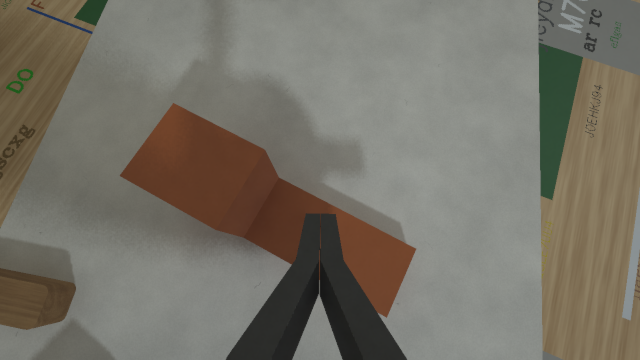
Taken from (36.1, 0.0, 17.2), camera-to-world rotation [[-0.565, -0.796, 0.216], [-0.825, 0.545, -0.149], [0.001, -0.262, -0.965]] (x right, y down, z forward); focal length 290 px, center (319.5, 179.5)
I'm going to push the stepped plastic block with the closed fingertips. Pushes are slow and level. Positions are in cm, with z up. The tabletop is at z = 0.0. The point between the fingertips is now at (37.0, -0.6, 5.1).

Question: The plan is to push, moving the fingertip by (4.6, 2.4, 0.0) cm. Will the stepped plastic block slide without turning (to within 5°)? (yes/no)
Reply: yes

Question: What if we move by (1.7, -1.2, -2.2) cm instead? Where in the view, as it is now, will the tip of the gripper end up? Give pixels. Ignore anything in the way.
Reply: (320, 193)
